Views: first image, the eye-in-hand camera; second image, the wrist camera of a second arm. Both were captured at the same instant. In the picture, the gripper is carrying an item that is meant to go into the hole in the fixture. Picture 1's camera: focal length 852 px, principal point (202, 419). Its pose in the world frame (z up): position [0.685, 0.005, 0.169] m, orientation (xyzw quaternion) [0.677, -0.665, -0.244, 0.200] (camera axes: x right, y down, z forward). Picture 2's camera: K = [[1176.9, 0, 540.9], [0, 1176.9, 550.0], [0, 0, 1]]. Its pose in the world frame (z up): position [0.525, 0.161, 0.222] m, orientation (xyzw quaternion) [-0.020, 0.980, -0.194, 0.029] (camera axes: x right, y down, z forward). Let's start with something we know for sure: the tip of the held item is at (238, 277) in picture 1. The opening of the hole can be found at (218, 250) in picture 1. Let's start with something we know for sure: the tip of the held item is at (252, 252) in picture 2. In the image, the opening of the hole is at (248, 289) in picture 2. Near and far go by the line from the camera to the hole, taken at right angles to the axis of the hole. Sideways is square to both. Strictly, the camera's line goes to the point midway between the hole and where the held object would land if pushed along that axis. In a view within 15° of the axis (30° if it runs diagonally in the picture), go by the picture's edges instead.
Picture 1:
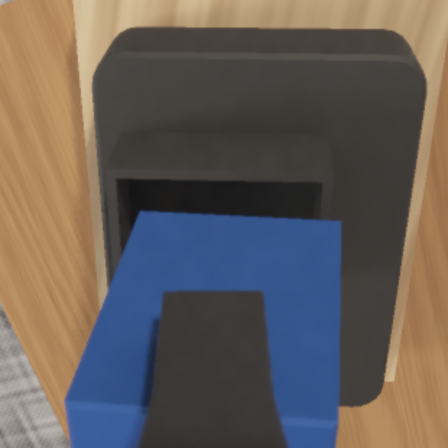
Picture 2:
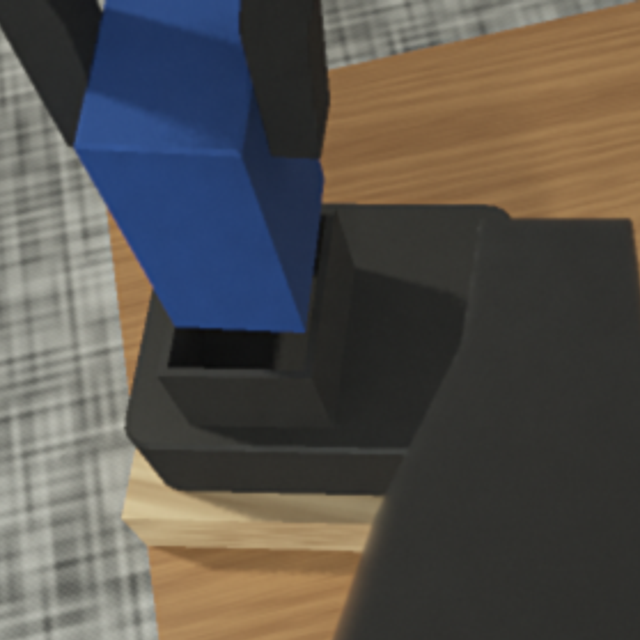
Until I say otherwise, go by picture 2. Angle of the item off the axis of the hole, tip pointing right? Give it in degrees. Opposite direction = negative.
-1
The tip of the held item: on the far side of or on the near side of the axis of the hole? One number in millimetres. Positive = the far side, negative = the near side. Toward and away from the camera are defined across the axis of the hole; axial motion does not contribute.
2.9
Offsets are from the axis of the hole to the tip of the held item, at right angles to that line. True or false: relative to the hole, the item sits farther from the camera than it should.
True
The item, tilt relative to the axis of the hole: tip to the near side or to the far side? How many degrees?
far side, 5°
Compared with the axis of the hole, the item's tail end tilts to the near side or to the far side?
near side
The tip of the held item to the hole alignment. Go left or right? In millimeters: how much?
left, 4.1 mm
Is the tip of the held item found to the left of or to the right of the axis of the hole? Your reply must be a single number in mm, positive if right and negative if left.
4.1
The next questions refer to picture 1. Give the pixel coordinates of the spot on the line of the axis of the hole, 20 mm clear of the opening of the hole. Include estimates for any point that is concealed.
(212, 297)
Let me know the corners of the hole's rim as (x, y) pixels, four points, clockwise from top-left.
(115, 178), (322, 182), (311, 316), (124, 311)
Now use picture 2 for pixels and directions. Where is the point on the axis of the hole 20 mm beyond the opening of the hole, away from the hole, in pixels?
(221, 232)
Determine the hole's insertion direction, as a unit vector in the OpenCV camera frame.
[0.05, 0.38, 0.92]
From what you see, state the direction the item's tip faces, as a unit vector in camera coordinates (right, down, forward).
[-0.01, 0.32, 0.95]
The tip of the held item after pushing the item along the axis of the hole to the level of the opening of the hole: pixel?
(261, 272)
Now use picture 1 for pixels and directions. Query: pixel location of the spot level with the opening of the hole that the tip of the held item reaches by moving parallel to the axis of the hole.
(239, 261)
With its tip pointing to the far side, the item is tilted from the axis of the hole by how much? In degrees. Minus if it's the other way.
-4
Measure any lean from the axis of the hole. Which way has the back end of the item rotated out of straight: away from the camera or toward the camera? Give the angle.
Away from the camera, 4°
